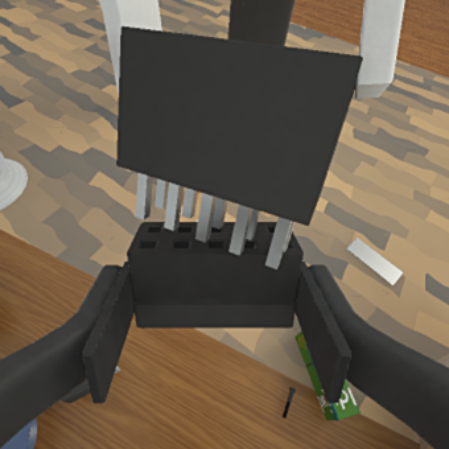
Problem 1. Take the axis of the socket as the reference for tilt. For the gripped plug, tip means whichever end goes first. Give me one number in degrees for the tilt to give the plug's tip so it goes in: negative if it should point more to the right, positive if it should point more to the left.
-9°

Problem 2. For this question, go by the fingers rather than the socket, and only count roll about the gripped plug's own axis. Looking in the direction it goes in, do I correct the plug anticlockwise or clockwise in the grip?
clockwise

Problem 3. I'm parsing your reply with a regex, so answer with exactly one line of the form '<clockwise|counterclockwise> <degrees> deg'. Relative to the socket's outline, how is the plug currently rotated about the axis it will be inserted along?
clockwise 25 deg

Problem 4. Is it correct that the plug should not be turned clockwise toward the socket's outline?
Yes

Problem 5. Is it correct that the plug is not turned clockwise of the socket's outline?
No

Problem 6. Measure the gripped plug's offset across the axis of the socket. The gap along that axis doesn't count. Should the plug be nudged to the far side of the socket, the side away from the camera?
Yes

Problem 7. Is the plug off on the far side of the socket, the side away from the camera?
No

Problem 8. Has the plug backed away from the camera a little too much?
No

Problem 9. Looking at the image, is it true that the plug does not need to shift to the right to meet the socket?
No

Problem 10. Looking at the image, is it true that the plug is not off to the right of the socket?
Yes
